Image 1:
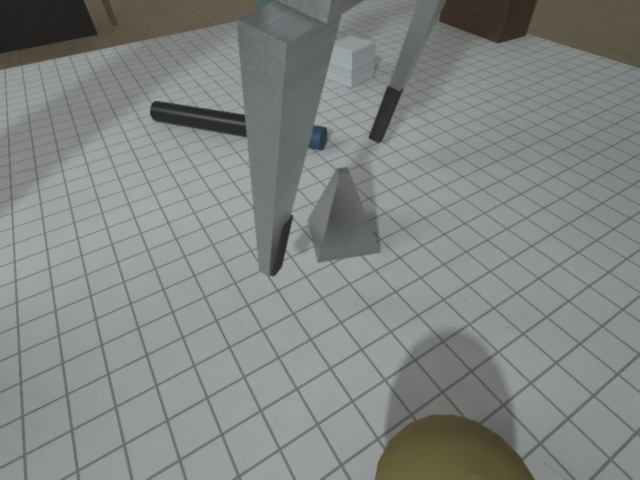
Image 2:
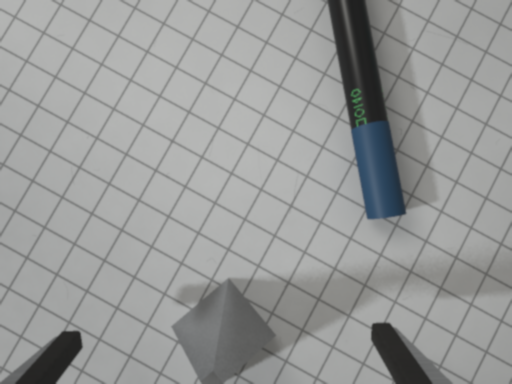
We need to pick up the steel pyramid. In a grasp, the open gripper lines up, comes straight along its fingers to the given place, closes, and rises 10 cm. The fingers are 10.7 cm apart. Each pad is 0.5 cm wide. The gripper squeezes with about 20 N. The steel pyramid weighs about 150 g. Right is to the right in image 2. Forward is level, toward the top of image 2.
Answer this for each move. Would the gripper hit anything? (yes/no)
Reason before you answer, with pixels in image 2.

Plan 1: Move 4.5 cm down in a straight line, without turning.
Path of the gripper's tip: [227, 335] to [234, 300]
Height above the table: 2.5 cm to -2.0 cm
After 2.5 cm, a finger hits the table at [110, 323].
Answer: yes
